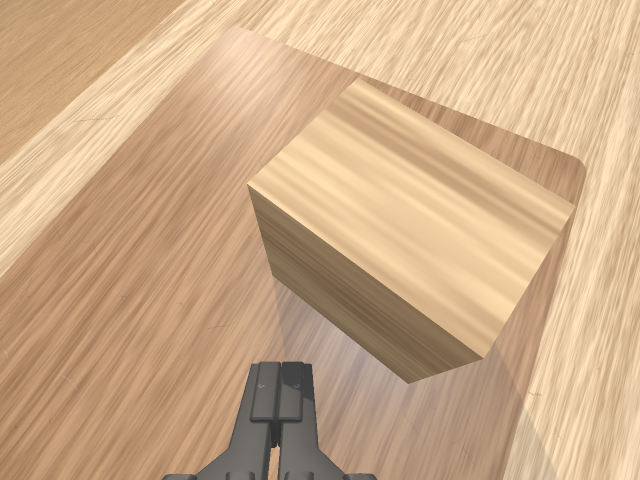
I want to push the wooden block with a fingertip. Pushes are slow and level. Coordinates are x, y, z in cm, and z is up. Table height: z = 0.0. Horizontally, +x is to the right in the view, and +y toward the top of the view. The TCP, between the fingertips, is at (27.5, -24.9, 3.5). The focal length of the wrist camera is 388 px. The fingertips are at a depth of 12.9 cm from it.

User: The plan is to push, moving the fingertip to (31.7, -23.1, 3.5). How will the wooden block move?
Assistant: It slides, and turns counterclockwise by about 20° (seen from above).

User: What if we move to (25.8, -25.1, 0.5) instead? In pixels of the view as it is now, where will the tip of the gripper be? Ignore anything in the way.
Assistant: (243, 386)

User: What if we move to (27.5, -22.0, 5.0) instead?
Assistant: (282, 275)
